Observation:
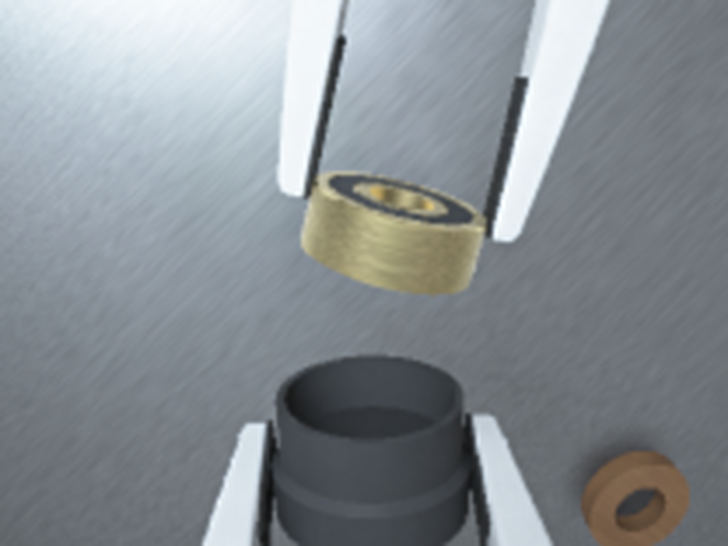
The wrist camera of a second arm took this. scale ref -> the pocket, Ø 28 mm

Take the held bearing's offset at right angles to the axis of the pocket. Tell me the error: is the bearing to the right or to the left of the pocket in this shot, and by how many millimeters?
To the right, 3 millimeters
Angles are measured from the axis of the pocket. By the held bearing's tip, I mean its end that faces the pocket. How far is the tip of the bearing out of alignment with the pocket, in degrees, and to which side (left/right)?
15 degrees, left
